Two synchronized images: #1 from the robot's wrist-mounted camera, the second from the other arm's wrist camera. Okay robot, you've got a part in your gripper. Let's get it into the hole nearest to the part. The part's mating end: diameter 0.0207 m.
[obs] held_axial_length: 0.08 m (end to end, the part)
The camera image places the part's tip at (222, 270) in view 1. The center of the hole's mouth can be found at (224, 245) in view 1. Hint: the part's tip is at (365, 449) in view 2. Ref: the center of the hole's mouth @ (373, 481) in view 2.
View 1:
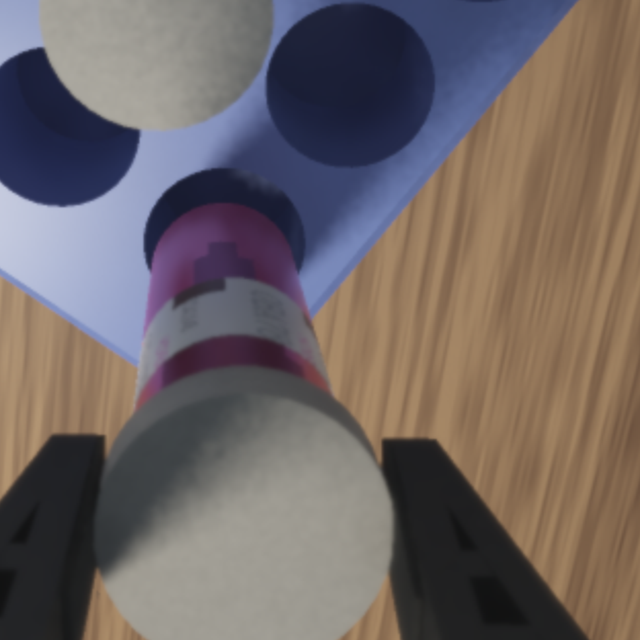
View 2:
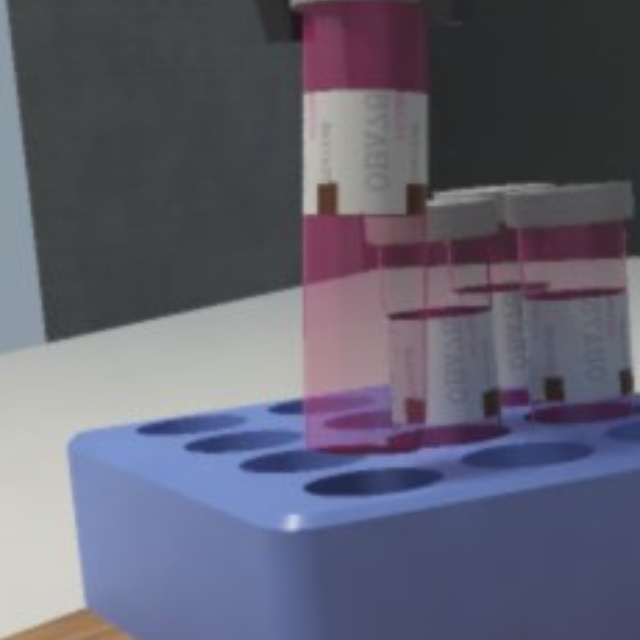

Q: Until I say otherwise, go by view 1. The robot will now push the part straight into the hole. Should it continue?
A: Not yet. Tilt the part's rear end 2 degrees left and 6 degrees farther from the camera, pivoting on its tip. Move the part 2 mm closer to the camera. Then push it straight in.

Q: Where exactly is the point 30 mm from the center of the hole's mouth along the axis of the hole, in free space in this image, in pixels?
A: (219, 328)

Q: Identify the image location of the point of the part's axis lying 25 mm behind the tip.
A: (227, 324)

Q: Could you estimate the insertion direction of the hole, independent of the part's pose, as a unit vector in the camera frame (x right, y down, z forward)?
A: [0.02, -0.30, 0.95]

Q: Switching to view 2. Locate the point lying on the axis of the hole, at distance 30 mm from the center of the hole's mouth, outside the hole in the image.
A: (358, 307)

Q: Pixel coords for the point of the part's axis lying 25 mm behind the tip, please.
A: (365, 302)

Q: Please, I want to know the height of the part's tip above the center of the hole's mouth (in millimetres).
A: 6

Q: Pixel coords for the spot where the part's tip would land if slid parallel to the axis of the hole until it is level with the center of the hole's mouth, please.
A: (368, 483)

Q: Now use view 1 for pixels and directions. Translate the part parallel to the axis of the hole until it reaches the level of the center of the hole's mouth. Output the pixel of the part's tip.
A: (223, 255)

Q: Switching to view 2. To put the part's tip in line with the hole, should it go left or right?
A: right

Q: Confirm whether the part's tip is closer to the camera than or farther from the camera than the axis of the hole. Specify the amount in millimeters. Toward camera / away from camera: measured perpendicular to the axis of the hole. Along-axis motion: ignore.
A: 1 mm closer

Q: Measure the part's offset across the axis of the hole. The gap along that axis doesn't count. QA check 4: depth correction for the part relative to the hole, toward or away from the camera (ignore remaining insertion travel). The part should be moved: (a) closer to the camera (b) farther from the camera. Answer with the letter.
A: b
